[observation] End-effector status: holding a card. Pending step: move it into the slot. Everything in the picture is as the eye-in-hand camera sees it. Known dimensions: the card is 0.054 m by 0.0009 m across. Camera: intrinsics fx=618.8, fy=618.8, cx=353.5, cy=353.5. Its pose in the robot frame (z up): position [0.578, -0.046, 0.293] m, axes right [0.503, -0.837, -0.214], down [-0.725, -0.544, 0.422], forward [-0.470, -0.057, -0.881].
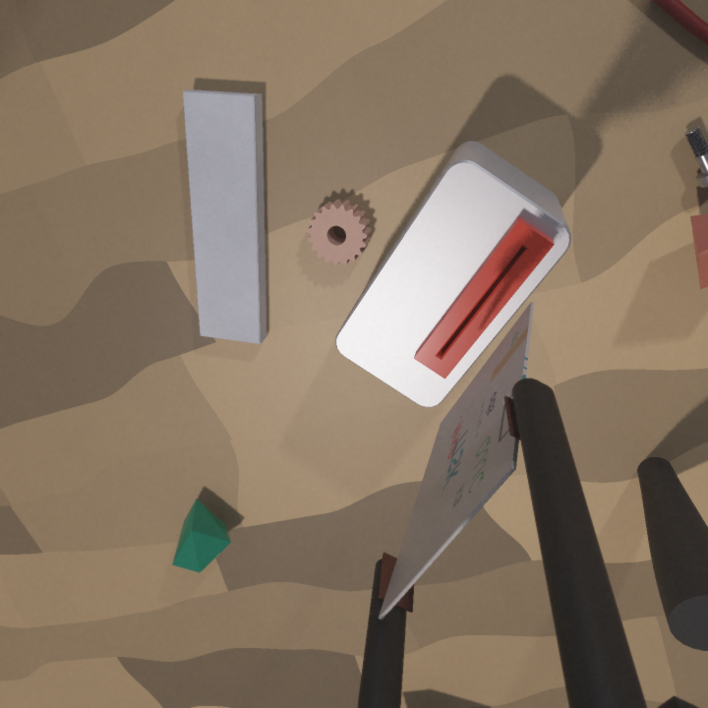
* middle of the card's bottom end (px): [484, 366]
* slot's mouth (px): [479, 305]
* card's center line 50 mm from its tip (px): [463, 453]
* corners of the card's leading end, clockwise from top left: [528, 304], [531, 306], [445, 420], [442, 419]
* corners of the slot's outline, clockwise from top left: [521, 248], [525, 250], [441, 356], [438, 354]
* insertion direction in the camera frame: [0.21, -0.42, 0.88]
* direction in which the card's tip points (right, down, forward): [0.29, -0.43, 0.86]
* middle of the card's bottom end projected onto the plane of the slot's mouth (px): [487, 317]
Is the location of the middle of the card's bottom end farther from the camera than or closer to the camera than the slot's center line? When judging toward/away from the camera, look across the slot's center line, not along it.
farther
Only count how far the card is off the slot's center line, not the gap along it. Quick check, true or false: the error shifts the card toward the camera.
False
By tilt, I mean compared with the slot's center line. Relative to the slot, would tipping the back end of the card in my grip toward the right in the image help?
Yes
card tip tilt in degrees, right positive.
4
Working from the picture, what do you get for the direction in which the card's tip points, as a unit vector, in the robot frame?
[0.05, -0.06, -1.00]
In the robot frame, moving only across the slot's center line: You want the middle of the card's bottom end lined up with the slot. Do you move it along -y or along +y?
+y
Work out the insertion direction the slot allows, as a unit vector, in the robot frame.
[0.00, 0.00, -1.00]
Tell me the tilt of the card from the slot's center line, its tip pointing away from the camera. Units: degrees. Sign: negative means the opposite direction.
-1
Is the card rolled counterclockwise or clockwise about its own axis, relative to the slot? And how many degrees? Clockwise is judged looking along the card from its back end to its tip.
counterclockwise, 4°
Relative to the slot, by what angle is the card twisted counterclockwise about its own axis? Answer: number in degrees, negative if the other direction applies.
+4
